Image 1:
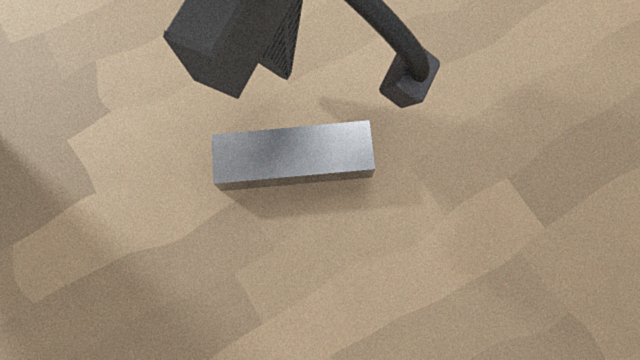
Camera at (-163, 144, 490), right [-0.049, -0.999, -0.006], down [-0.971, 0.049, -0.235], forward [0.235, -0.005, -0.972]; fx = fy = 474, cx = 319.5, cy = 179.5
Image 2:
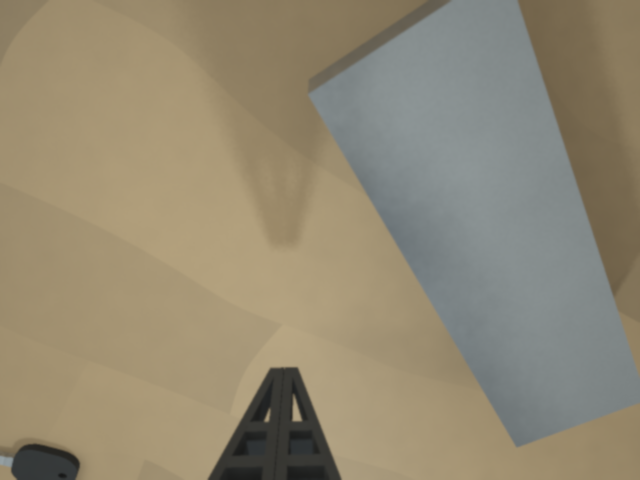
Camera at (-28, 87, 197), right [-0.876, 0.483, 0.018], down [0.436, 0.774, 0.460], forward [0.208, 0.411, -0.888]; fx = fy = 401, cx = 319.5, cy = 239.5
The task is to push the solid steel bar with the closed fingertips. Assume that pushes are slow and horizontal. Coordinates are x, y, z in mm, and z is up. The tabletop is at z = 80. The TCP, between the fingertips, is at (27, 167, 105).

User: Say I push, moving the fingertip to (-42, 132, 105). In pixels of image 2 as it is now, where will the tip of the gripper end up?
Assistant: (453, 182)

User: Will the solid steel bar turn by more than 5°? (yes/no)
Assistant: yes
